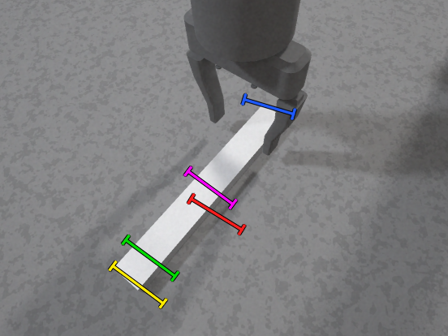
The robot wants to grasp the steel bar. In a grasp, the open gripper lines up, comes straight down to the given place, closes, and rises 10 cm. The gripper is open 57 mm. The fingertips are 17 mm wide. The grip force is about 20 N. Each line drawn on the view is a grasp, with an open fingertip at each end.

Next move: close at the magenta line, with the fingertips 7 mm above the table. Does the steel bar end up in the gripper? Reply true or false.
true
